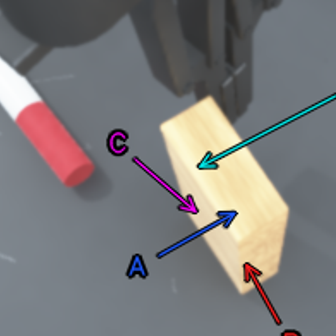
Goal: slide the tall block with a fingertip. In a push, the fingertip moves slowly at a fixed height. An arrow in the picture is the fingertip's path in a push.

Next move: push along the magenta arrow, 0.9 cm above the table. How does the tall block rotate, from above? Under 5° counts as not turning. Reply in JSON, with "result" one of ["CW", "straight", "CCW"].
{"result": "straight"}
